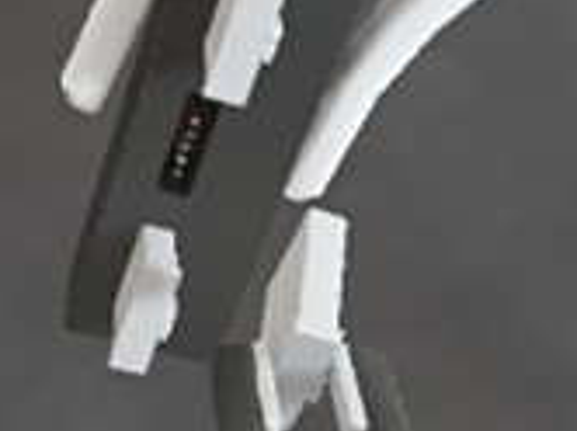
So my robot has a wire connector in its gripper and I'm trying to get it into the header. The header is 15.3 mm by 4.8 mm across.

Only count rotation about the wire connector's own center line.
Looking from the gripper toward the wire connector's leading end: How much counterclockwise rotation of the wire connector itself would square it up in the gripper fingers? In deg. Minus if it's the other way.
14
